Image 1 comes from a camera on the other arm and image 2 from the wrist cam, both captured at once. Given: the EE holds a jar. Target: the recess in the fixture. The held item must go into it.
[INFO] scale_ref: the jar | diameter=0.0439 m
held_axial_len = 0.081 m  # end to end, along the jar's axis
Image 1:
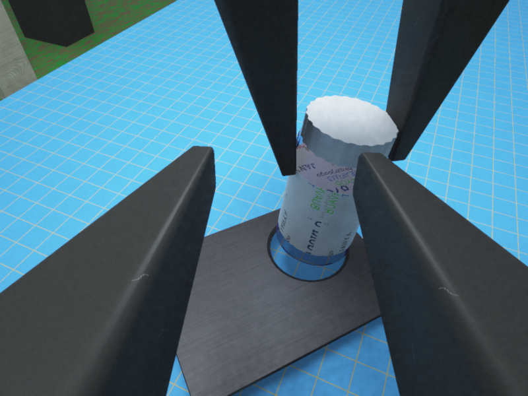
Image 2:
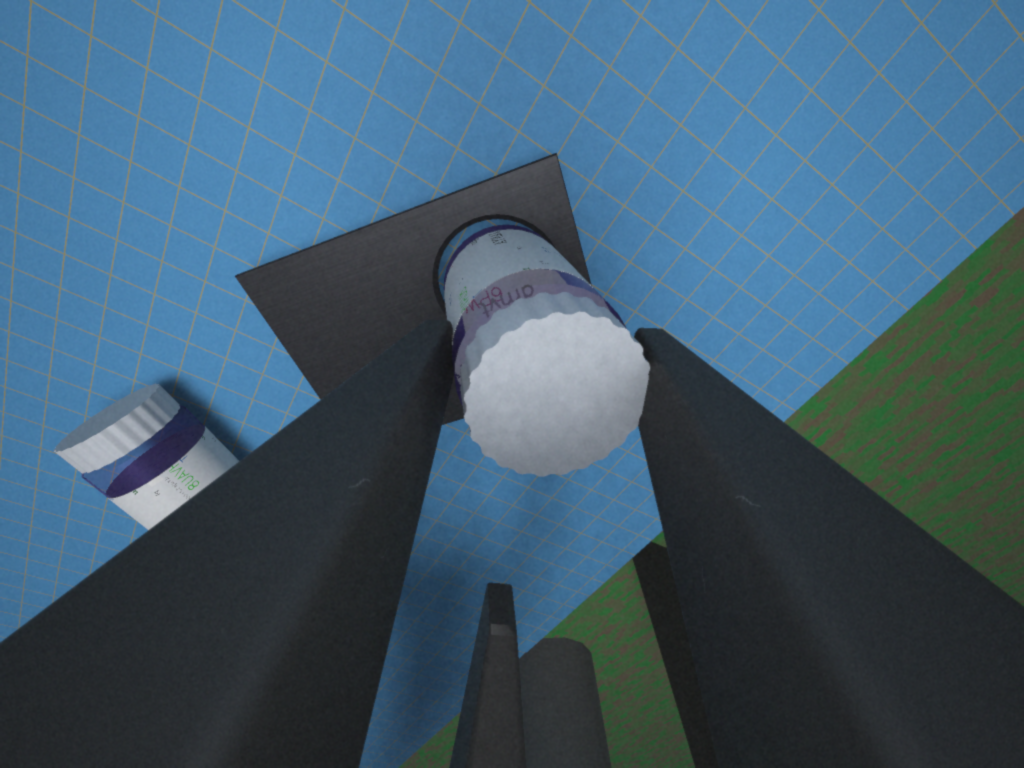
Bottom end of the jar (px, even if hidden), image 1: (312, 237)
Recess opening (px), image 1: (308, 246)
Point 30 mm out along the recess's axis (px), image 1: (313, 213)
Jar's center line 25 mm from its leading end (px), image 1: (322, 207)
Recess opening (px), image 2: (498, 282)
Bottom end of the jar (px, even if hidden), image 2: (503, 285)
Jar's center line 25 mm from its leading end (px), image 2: (515, 309)
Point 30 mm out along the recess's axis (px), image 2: (499, 313)
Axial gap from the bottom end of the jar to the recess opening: 6.7 mm
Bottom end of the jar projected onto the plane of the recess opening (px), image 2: (503, 279)
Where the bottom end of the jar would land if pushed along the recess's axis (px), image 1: (310, 244)

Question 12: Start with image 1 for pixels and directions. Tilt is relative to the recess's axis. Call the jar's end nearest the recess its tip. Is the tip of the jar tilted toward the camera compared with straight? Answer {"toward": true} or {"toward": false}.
{"toward": true}

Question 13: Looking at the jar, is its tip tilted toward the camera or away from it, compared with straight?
toward

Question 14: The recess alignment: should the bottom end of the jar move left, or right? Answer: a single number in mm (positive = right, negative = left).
-1.5

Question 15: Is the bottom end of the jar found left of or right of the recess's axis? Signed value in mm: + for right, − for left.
1.5

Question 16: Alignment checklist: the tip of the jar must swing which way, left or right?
right

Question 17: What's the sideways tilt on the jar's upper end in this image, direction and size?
Right, 6°

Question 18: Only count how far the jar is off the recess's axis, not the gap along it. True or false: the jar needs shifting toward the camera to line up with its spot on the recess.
True

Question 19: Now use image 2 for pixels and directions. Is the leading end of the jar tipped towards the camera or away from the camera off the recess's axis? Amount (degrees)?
2 deg away

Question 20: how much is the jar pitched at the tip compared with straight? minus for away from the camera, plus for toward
-2°
